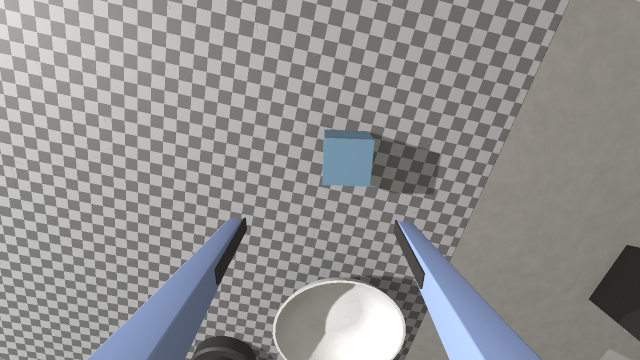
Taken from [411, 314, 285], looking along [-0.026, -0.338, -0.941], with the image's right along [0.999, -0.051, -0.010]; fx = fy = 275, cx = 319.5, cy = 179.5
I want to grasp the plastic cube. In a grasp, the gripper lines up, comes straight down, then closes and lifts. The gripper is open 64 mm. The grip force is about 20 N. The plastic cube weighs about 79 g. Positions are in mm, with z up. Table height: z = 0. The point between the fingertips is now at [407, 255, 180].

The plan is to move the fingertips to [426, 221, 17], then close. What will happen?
It's held firmly, and lifts cleanly.
